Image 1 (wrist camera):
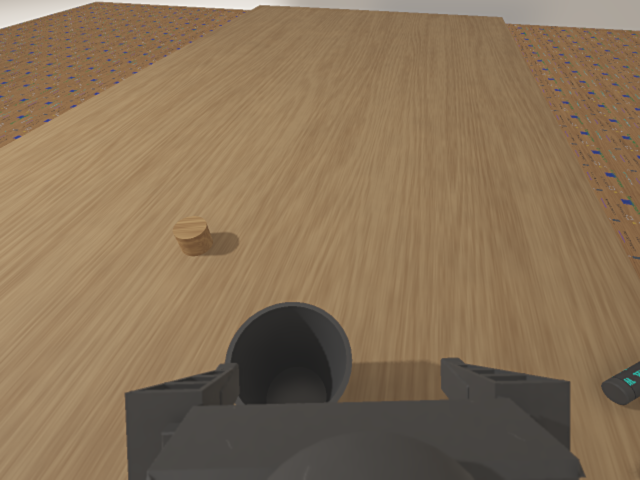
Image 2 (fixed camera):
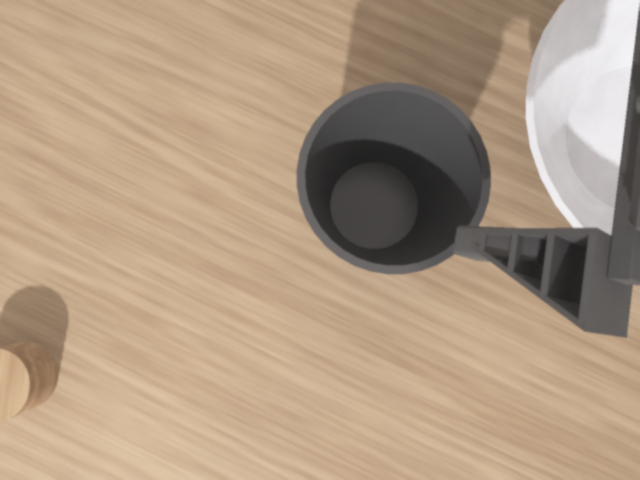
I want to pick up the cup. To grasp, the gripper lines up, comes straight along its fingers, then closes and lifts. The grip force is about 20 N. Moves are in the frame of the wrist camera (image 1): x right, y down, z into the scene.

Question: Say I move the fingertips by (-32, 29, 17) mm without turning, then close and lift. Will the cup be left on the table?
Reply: Yes.

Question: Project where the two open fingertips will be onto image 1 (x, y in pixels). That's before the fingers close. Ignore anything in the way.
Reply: (187, 419) and (369, 414)
